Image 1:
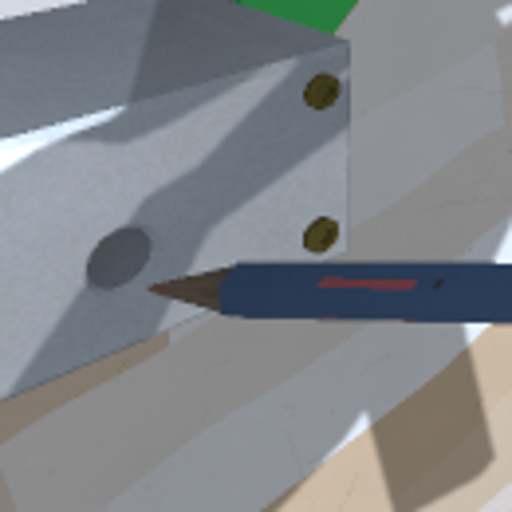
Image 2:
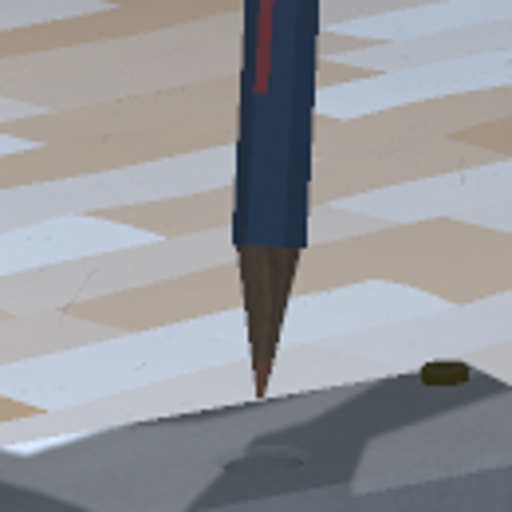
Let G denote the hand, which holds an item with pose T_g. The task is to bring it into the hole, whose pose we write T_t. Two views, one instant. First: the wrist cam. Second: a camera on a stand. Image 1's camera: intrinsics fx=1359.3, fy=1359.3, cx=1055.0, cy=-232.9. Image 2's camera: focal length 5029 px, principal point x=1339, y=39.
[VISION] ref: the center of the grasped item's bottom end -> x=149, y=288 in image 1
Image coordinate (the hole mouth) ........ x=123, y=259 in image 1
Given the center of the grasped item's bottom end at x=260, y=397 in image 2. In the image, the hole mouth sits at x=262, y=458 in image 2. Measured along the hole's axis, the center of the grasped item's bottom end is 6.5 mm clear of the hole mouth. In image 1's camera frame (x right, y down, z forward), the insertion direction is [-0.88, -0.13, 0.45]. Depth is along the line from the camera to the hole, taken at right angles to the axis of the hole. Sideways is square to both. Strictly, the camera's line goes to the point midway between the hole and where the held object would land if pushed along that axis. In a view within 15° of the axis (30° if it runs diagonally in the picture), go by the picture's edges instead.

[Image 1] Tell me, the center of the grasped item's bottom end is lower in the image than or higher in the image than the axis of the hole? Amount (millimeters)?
Lower, 1.4 mm
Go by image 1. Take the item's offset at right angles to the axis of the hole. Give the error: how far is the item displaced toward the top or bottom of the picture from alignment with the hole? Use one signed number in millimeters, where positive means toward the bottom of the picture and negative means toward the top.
+1.4 mm
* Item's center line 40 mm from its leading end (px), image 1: x=417, y=292
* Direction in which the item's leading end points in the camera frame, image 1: [-0.96, 0.09, 0.28]
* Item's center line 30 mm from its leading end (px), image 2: x=277, y=83
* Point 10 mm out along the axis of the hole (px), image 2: x=257, y=358
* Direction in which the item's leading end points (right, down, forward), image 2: [-0.04, 1.00, -0.07]
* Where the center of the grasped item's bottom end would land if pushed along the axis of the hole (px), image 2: x=264, y=463
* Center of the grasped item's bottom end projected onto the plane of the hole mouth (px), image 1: x=119, y=272
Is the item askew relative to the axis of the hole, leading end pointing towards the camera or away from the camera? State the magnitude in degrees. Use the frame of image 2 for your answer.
Towards, 16°
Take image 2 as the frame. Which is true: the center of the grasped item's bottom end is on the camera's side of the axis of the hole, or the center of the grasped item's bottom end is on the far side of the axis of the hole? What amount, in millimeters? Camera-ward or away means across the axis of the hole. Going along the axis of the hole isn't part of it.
Camera's side, 1.5 mm
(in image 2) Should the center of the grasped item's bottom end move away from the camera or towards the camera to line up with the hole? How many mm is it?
Away, 1.5 mm
